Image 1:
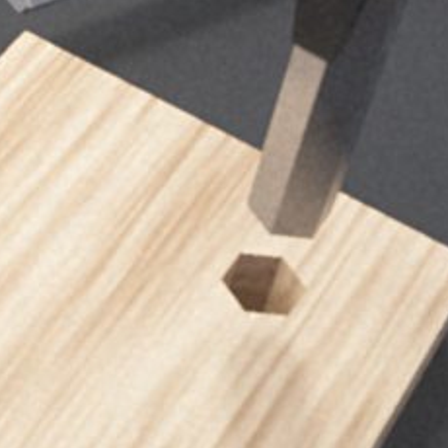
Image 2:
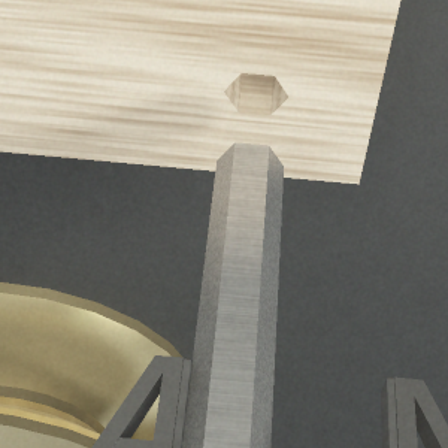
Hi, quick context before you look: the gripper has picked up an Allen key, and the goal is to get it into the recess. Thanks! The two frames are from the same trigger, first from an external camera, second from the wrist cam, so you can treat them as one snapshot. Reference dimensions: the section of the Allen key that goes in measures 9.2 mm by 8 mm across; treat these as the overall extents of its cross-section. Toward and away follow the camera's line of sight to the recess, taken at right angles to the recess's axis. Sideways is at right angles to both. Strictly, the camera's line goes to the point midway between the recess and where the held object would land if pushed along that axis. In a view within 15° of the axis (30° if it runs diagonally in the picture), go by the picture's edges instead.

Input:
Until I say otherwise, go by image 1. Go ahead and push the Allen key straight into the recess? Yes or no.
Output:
Yes. It's lined up and straight, so guide it straight in.
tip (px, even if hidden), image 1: (287, 212)
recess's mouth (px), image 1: (263, 283)
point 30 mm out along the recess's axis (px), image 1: (325, 98)
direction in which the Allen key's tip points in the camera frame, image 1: [-0.09, 0.71, 0.70]
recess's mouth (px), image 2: (256, 94)
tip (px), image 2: (250, 160)
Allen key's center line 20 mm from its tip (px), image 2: (239, 291)
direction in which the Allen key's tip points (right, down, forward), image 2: [0.06, -0.65, 0.76]
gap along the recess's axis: 12 mm
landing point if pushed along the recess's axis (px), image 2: (256, 94)
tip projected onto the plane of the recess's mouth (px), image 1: (263, 283)
